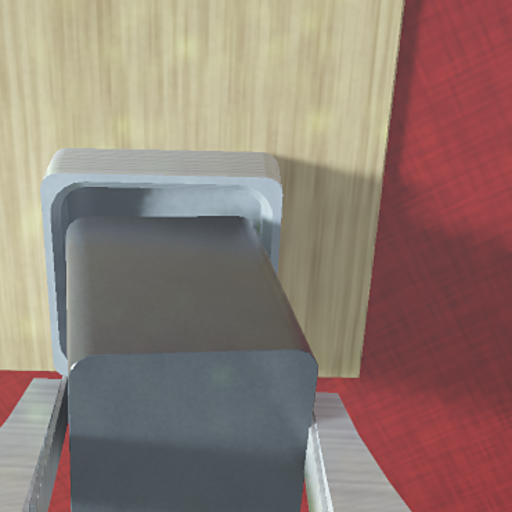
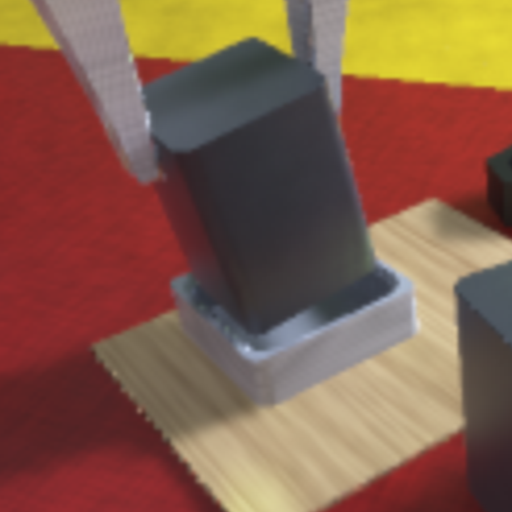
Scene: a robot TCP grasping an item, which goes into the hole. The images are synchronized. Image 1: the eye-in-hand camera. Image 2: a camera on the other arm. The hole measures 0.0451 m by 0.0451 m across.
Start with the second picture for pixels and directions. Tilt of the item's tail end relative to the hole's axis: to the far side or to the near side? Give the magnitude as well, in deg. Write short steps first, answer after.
If it were straight, the item would be seen about 59° from end-on
It's seen about 55° from end-on
Its tail end leans 59 - 55 = 4° to the near side, so its leading end points to the far side
So: near side, 4°

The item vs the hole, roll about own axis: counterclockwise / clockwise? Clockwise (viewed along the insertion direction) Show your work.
Across its leading end, its midline runs from (219, 305) to (344, 234)
Matched to the hole, that would run from (220, 306) to (343, 234)
So it's rolled about 2° clockwise
So: clockwise

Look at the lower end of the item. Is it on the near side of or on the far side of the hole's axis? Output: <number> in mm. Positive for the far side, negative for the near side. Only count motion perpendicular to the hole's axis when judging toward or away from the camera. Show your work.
The second picture: leading end at (283, 269), hole at (289, 283)
The first picture: leading end at (160, 301), hole at (162, 283)
Let g be the gap along the axis, d the offset away from the second picture's camera, and s the offset to the right in the second picture
s ≈ -1.0 mm
In the second picture it looks 4.4 mm out along the axis: 0.85 g + 0.53 d = 4.4
In the first picture it looks 4.1 mm out along the axis: 0.47 g + 0.83 d - 0.29 s = 4.1
Solving: g = 3.6 mm, d = 2.6 mm
So: 2.6

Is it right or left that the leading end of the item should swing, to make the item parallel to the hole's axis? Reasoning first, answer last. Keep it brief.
Leading end at (283, 269)
50 mm back along its center line: (228, 115)
If it were straight, that would be at (252, 104)
The difference has a component of 25.1 px left
At about 4.01 px/mm, that's 25.1 / 4.01 = 6.3 mm
Its tail end leans asin(6.3 / 50) = 7° that way, so its leading end points right
So: left
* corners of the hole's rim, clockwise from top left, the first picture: (57, 189), (265, 194), (255, 368), (69, 364)
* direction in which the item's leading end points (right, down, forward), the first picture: [-0.14, -0.48, 0.86]
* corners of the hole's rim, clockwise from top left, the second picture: (183, 282), (315, 227), (400, 285), (259, 351)
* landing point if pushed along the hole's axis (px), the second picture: (285, 279)
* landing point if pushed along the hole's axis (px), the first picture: (161, 294)
